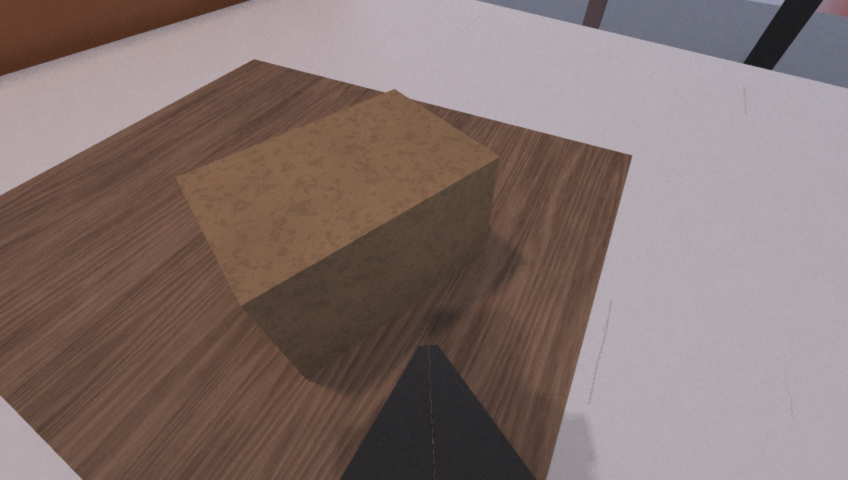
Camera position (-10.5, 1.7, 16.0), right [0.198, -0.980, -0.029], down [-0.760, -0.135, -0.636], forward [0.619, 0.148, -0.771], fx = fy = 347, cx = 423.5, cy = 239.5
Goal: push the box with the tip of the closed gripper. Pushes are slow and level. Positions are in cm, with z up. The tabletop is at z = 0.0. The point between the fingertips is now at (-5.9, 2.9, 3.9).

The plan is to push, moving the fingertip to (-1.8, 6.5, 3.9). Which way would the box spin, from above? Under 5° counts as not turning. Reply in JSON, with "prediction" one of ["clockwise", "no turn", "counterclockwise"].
{"prediction": "no turn"}

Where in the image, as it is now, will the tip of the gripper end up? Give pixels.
(365, 251)

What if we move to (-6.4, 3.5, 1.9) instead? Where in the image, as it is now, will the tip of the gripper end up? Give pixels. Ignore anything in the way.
(411, 382)

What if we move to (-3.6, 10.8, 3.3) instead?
(263, 276)

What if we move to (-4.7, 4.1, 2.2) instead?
(406, 337)

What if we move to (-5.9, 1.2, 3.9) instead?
(474, 364)

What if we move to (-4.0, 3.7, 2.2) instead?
(419, 323)

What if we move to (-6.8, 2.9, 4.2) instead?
(423, 377)

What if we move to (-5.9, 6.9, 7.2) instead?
(294, 289)

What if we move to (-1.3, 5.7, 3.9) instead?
(387, 244)
